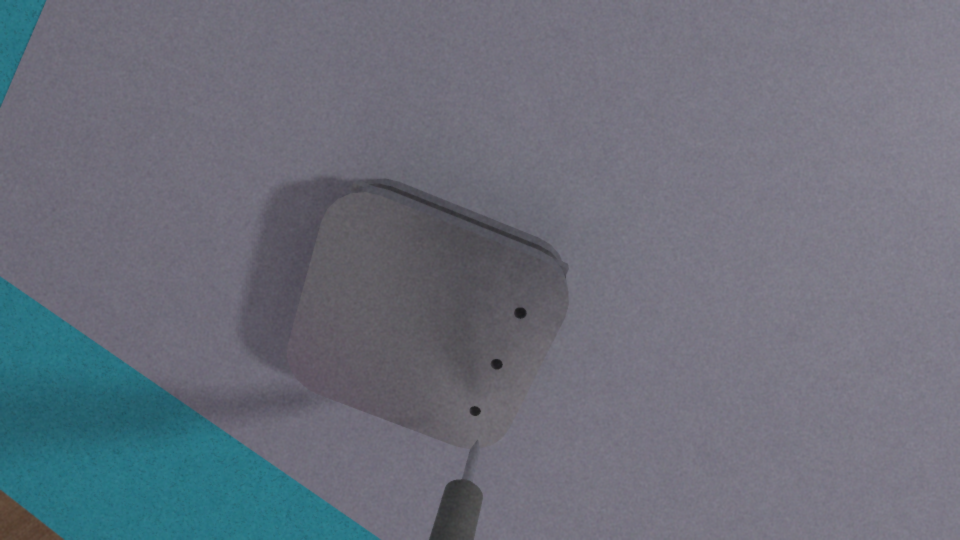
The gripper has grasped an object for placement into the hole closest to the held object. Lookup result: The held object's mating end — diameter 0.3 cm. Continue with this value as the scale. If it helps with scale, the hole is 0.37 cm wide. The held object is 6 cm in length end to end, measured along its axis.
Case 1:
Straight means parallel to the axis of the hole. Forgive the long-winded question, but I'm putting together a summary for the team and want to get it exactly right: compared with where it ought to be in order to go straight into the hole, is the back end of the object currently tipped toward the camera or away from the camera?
Away
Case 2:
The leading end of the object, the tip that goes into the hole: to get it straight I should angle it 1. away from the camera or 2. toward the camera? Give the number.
1
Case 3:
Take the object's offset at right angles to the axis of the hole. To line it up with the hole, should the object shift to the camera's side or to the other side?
the camera's side
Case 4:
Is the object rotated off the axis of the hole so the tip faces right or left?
right
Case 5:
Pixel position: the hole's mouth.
[475, 411]
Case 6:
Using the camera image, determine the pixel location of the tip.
[477, 440]
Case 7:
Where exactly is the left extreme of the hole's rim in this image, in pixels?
[469, 410]
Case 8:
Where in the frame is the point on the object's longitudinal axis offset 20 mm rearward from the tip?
[463, 495]
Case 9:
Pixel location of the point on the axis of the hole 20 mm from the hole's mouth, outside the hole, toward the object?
[467, 455]
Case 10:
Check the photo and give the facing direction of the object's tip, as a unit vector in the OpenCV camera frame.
[0.18, -0.42, 0.89]
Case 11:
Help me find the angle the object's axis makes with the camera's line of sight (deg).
45
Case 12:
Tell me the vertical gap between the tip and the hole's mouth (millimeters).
11.0
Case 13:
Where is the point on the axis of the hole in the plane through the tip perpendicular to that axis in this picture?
[470, 434]
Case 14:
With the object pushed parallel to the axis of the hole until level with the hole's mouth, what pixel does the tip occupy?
[481, 417]
